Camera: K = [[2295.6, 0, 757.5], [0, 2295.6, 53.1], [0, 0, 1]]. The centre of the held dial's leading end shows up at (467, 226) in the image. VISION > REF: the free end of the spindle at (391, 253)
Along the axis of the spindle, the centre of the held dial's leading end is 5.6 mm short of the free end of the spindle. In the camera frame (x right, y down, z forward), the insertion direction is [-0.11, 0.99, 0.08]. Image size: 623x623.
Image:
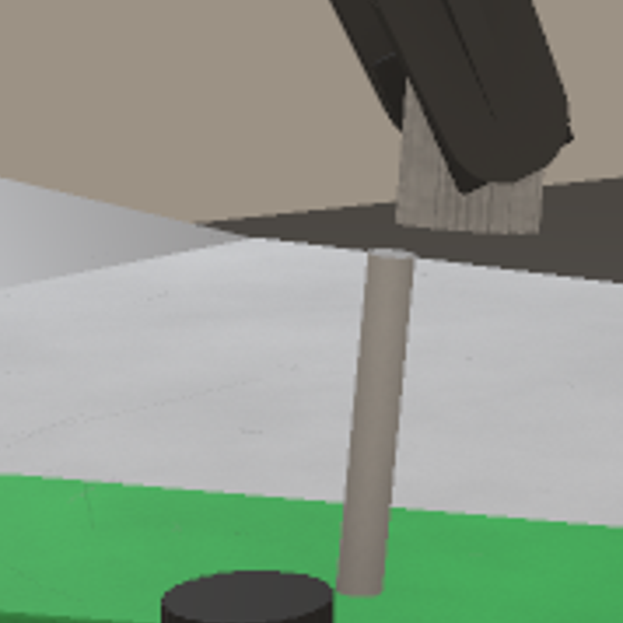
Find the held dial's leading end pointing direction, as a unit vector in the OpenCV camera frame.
[-0.08, 1.00, -0.01]
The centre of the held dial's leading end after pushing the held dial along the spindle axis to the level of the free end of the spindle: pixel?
(463, 270)
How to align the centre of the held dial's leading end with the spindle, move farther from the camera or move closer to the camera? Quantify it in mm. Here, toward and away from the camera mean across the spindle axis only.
Unclear from this view: probably between 0 mm and 11 mm farther. A closer look or another angle would help.
